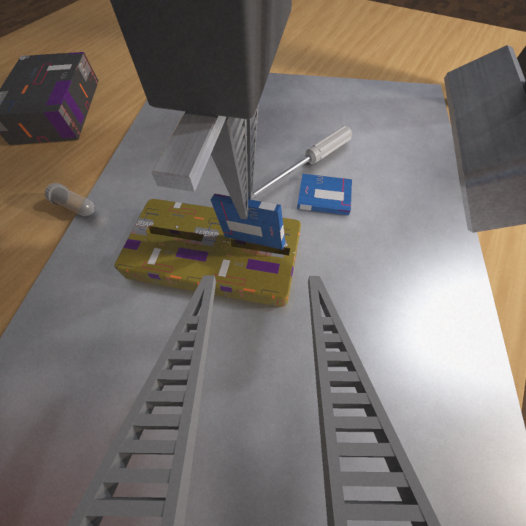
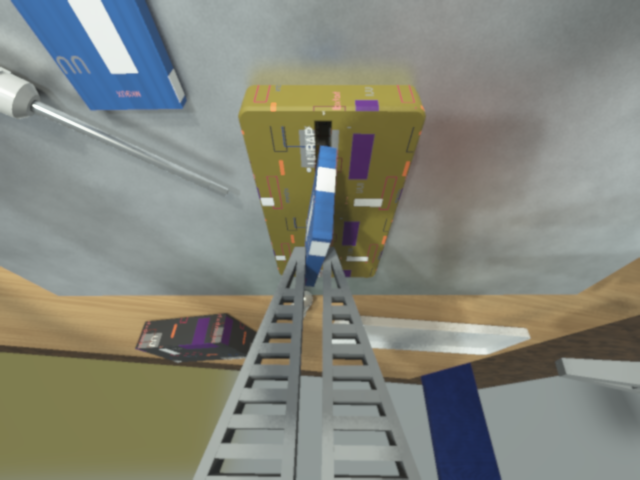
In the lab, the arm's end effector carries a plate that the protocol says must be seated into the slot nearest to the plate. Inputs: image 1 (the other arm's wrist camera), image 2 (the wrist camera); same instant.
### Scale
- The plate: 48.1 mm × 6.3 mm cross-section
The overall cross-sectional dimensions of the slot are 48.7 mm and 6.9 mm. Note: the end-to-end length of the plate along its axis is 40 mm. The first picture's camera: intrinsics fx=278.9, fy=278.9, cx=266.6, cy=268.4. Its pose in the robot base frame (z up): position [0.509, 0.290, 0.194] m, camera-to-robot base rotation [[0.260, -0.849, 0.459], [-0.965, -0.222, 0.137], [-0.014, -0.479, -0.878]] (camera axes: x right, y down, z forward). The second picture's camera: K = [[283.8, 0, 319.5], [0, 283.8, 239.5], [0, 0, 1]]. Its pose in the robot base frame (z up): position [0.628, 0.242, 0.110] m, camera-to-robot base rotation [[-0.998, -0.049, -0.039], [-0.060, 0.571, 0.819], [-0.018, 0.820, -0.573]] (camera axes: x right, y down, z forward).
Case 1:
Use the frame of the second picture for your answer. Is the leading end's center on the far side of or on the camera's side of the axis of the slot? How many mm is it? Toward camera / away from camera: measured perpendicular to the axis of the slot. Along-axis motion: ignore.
far side, 4 mm
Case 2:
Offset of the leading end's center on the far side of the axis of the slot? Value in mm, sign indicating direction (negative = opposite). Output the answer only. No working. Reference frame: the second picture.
4
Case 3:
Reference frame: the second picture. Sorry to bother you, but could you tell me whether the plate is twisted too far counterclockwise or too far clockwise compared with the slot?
Clockwise
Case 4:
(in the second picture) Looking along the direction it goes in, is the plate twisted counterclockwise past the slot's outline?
No.
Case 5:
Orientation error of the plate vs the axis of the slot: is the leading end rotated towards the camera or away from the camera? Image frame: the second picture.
towards
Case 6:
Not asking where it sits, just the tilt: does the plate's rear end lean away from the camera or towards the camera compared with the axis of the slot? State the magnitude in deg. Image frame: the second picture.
away, 7°
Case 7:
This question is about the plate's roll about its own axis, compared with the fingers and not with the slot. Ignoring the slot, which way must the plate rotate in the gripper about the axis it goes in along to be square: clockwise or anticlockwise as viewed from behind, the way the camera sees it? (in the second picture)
anticlockwise
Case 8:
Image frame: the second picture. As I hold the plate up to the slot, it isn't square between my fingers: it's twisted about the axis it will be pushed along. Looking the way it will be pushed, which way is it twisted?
Clockwise
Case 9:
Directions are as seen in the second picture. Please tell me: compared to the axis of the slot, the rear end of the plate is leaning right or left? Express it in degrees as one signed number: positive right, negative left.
-3
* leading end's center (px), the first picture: [254, 240]
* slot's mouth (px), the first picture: [259, 246]
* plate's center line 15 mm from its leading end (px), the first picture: [251, 227]
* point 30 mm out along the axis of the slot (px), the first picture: [257, 223]
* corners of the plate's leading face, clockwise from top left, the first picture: [228, 231], [285, 243], [282, 249], [224, 237]
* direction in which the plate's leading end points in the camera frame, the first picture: [0.12, 0.54, 0.84]
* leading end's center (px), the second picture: [320, 185]
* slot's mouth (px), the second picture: [323, 169]
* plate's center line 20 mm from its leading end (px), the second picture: [317, 223]
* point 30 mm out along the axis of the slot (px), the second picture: [322, 220]
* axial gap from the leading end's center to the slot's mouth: 7 mm
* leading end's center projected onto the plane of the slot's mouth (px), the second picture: [320, 175]
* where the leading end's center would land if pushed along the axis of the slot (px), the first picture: [254, 244]
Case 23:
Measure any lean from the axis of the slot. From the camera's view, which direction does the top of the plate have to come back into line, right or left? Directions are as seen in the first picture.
Right
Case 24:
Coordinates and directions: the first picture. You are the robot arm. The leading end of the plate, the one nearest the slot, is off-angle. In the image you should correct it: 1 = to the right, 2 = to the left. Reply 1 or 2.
2
